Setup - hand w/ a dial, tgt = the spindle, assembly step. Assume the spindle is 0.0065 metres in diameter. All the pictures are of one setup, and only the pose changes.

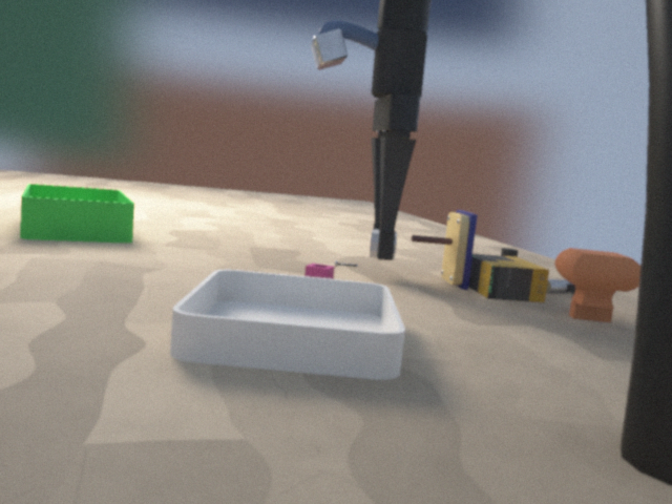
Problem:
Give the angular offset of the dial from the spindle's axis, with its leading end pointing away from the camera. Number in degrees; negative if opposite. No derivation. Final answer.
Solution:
-14

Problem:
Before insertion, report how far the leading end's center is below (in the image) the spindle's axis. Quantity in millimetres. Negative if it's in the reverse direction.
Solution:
8.2

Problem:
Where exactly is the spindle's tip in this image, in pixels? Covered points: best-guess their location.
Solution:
(411, 238)

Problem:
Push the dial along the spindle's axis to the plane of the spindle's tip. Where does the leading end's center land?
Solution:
(410, 247)

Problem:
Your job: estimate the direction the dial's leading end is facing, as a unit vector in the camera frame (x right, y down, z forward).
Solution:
[0.98, 0.11, -0.13]

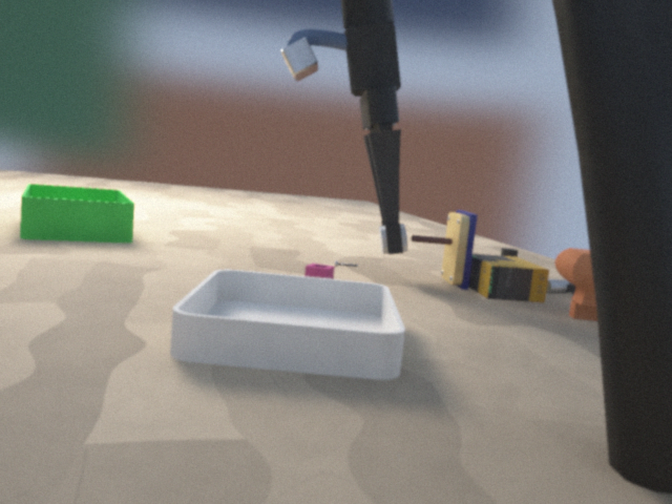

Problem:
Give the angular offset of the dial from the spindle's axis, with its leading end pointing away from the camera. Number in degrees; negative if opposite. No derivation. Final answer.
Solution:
-5

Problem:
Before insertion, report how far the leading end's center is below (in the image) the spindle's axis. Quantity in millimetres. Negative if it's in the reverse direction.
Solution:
-0.1

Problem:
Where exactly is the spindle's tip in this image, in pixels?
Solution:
(411, 238)

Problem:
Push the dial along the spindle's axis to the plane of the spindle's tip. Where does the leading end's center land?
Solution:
(411, 238)

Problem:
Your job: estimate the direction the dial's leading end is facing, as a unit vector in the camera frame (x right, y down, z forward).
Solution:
[0.99, -0.12, 0.01]

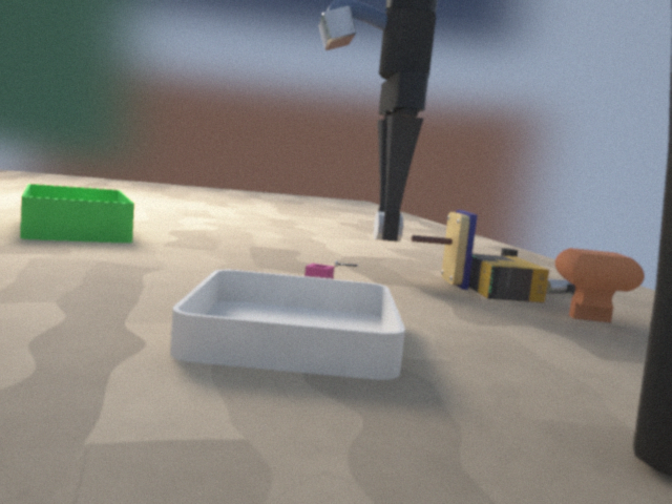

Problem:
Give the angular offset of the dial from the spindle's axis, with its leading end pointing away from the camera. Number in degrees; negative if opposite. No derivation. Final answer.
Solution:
0

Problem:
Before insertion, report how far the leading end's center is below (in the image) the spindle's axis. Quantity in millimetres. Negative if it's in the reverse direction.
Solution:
-8.2

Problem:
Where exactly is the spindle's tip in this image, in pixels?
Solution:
(411, 238)

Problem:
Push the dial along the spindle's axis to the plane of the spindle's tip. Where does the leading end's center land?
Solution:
(413, 229)

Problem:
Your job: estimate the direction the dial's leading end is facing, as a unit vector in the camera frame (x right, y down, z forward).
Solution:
[0.99, 0.08, 0.11]

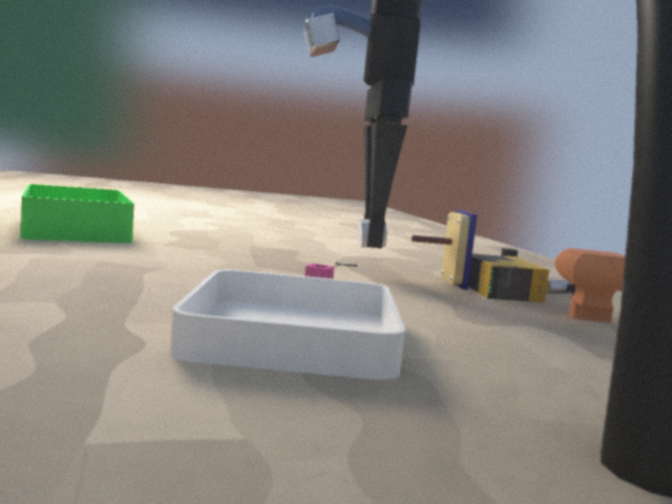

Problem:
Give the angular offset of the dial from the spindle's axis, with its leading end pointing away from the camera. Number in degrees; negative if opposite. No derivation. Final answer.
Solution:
0

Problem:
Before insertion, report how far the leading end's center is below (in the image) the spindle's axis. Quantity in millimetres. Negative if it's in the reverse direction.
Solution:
-2.4

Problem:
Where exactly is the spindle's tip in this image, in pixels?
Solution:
(411, 238)

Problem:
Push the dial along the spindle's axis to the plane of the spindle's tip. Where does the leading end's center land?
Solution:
(412, 235)

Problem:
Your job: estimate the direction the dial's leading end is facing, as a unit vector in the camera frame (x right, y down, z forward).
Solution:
[0.99, -0.02, 0.10]

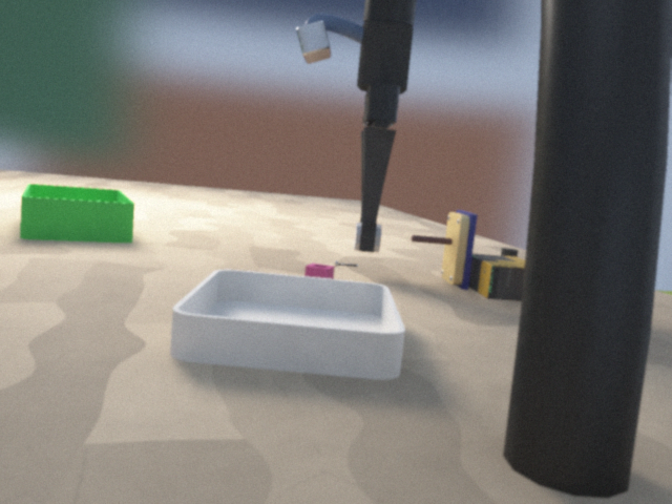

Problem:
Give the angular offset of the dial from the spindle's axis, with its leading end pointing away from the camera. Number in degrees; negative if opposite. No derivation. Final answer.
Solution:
-5

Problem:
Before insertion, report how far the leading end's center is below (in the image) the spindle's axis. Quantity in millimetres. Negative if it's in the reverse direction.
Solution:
2.9

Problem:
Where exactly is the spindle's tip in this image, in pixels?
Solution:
(411, 238)

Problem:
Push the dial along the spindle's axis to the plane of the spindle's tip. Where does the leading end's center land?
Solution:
(410, 241)

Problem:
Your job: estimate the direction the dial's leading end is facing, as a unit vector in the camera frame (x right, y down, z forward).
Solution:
[1.00, 0.09, 0.02]

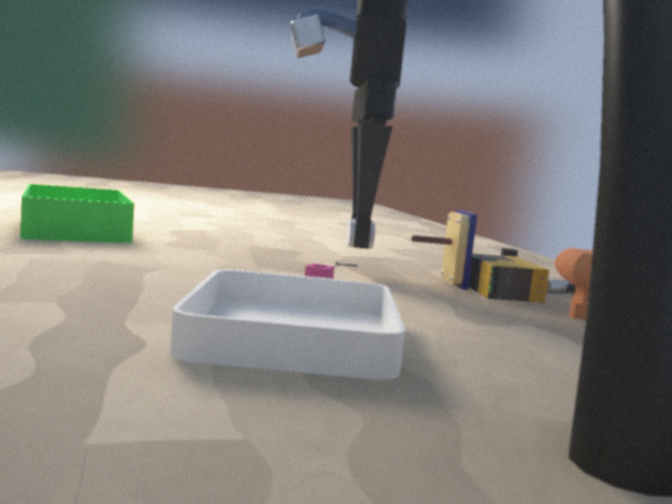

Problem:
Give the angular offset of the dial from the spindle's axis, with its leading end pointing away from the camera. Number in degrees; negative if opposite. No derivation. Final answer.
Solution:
0

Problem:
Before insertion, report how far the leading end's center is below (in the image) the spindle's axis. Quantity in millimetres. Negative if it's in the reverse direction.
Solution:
0.3

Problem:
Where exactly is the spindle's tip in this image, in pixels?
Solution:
(411, 238)

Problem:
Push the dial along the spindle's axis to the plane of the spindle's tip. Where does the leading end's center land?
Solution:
(411, 238)

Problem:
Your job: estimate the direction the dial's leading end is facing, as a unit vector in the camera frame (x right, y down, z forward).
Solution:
[0.99, 0.08, 0.11]
